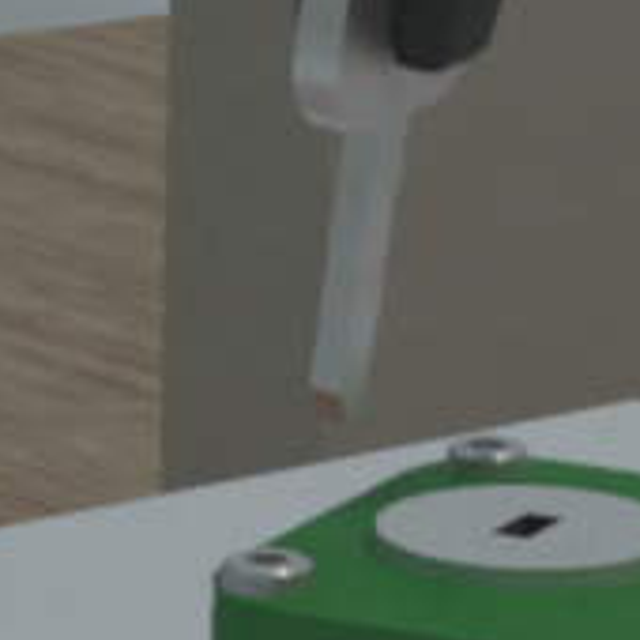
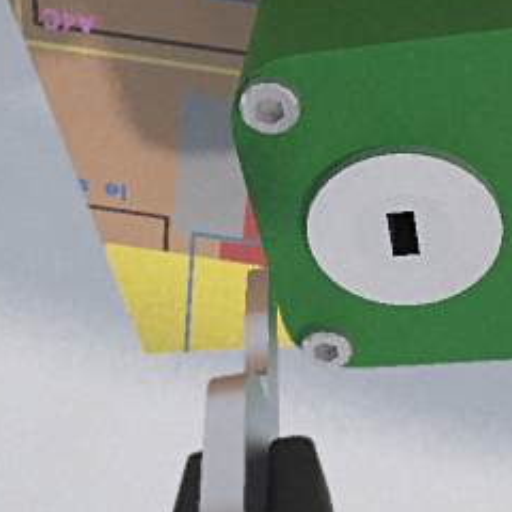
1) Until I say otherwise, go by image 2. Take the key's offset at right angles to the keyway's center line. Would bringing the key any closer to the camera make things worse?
No
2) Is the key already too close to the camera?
No
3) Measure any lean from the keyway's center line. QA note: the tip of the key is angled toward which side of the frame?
Left
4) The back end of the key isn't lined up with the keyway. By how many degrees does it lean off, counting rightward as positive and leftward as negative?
+7°
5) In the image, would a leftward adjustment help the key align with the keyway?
No
